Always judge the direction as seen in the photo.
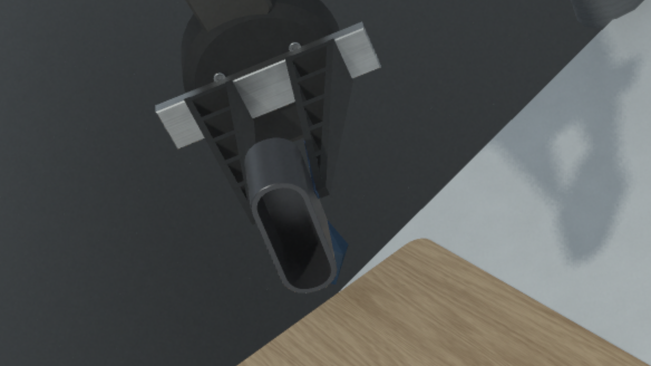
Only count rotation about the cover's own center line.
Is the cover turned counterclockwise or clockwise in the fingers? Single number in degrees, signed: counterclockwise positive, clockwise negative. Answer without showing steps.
-5
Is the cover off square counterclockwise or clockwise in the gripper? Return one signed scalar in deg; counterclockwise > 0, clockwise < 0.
-5
